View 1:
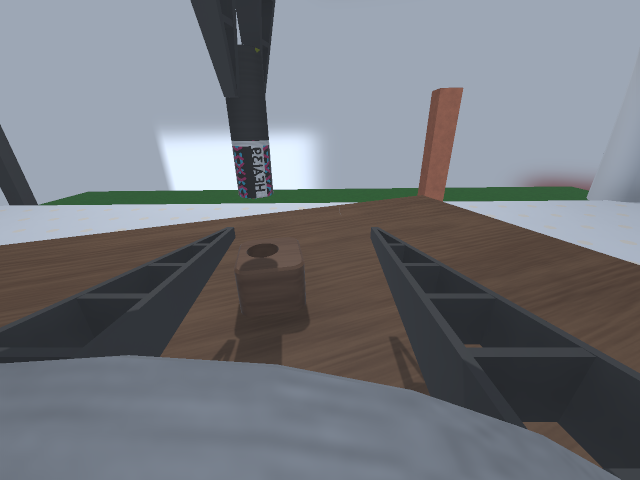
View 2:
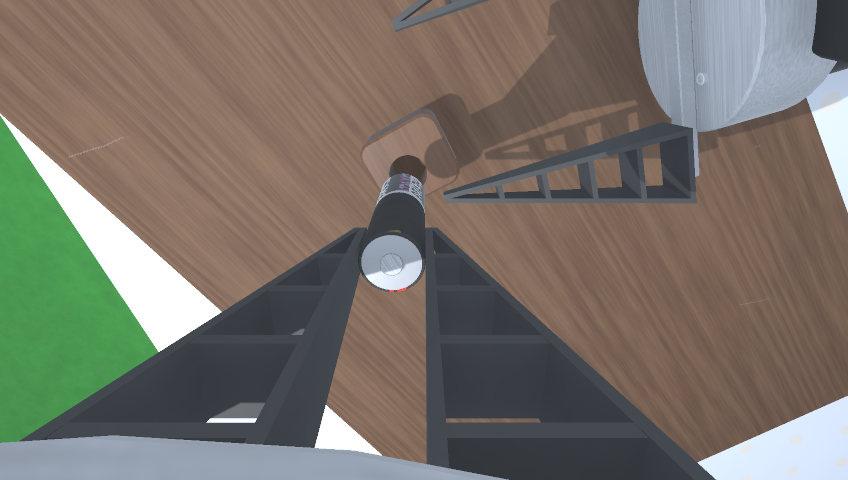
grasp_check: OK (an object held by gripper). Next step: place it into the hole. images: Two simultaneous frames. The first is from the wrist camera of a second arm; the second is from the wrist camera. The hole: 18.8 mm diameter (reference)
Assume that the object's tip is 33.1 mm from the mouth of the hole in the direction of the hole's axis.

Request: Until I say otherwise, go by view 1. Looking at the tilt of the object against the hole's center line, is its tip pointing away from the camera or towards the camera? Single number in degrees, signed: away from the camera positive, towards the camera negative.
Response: 0

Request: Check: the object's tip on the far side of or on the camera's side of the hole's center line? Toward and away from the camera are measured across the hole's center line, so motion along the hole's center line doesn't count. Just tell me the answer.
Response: Far side

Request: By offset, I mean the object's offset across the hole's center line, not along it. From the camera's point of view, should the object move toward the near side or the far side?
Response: Toward the near side.
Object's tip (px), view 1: (256, 194)
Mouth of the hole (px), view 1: (262, 250)
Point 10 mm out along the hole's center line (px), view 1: (261, 234)
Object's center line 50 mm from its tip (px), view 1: (244, 89)
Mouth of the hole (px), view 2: (408, 174)
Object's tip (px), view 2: (403, 194)
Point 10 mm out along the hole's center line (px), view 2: (407, 179)
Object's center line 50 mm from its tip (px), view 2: (395, 241)
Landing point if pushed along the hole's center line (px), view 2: (406, 175)
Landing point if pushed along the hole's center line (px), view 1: (262, 249)

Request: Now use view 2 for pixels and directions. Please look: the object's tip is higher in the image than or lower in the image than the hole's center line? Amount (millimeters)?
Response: Lower, 0.6 mm

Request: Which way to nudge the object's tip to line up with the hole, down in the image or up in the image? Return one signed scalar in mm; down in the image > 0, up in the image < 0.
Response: -0.6
